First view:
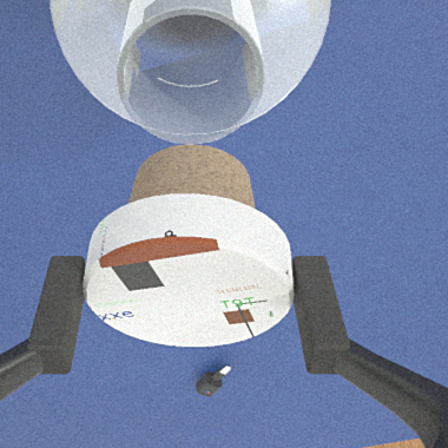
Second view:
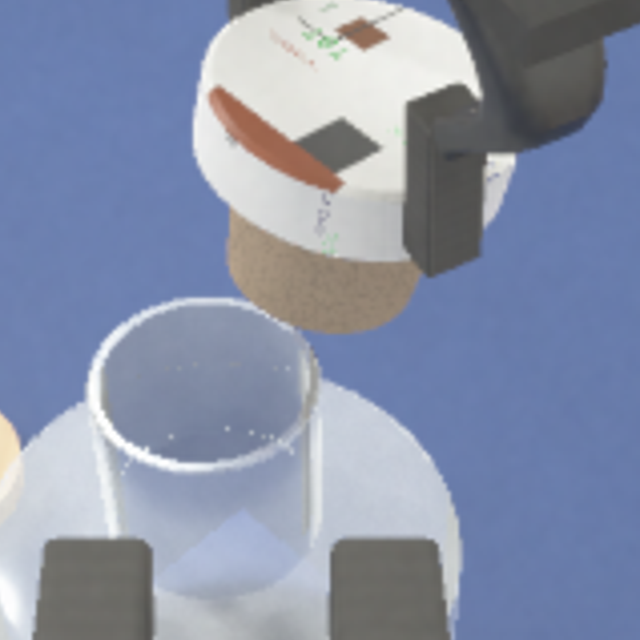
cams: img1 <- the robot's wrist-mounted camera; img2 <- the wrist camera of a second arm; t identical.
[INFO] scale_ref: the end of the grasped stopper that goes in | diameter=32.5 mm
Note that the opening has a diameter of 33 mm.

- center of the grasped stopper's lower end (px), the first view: (192, 185)
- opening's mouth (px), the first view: (190, 82)
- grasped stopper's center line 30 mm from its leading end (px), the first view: (188, 288)
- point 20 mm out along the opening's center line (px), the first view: (191, 124)
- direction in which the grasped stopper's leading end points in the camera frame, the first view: [0.04, -0.80, 0.60]
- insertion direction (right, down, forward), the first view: [0.00, -0.67, 0.74]
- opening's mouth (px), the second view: (203, 380)
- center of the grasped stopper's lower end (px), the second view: (321, 266)
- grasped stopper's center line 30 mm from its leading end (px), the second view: (360, 109)
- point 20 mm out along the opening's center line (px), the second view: (195, 291)
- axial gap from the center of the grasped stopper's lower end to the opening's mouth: 14.3 mm
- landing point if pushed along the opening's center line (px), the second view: (321, 330)
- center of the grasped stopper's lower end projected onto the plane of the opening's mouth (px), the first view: (192, 153)
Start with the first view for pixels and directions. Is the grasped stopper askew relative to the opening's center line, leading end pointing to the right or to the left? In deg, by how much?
right, 2 deg
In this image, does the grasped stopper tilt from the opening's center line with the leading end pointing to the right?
yes
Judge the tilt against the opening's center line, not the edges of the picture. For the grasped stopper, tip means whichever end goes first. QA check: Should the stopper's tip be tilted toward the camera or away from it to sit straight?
The tip should be tilted 11° away from the camera.
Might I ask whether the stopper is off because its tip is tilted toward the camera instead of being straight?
Yes
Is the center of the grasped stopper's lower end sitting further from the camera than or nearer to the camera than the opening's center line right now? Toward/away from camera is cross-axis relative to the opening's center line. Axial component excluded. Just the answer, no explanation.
further
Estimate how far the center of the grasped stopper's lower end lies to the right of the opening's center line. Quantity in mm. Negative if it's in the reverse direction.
0.3
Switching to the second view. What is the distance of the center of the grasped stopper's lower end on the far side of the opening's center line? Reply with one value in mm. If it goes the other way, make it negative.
9.3
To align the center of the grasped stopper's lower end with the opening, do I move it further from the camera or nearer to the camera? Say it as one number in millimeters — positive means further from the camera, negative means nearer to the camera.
-9.3
